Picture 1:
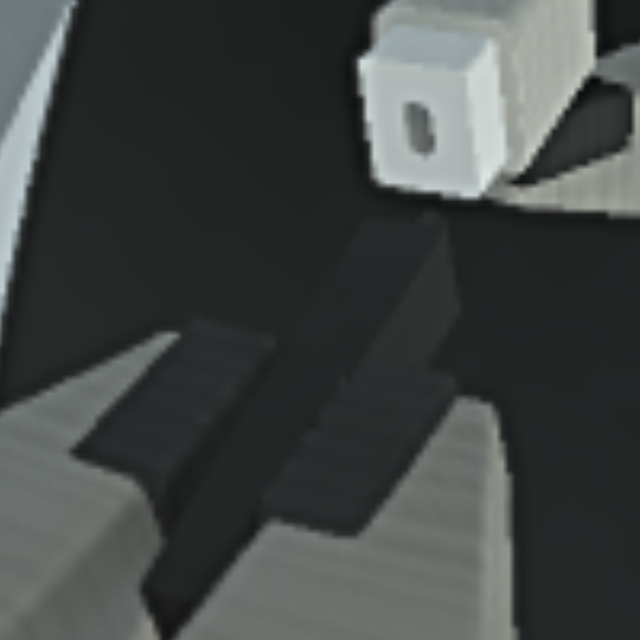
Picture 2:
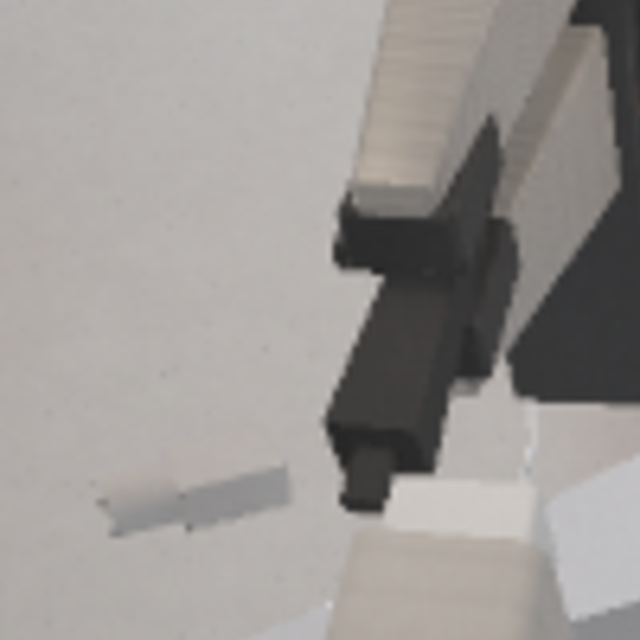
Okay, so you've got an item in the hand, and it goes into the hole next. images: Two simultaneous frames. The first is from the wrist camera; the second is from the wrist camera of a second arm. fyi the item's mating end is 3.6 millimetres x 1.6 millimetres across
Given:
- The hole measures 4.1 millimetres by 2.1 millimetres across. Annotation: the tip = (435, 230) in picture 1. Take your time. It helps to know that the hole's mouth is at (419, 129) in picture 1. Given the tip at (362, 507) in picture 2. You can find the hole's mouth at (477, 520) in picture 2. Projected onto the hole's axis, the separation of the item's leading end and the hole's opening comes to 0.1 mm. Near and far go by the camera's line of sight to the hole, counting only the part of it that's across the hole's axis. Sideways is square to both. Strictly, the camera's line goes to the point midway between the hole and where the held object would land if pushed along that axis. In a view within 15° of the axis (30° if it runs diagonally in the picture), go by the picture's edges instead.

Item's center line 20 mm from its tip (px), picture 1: (331, 393)
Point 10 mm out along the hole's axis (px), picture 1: (359, 198)
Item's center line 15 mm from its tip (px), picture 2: (408, 351)
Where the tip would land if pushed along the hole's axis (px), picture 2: (362, 509)
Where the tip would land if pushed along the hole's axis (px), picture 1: (436, 229)
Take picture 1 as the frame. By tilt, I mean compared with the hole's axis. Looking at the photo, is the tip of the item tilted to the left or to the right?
To the left.
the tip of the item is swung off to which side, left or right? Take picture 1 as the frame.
left
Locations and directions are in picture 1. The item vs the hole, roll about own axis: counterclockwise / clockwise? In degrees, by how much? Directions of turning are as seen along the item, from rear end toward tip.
Unclear from this view: probably between 18° clockwise and 19° counterclockwise. I'd look again from closer, or from another side.
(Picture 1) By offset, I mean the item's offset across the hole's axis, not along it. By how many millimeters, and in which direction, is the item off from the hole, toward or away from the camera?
6 mm away from the camera
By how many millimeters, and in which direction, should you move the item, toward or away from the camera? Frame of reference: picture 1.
6 mm toward the camera
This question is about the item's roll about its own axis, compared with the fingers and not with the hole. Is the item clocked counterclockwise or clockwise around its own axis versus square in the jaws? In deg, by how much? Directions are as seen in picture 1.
Can't tell exactly from this view: probably between 19° clockwise and 18° counterclockwise. A closer look or another angle would help.
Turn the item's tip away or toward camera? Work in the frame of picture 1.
toward
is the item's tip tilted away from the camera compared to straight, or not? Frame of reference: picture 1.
yes
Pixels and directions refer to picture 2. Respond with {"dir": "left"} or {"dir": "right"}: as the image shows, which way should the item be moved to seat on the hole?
{"dir": "right"}
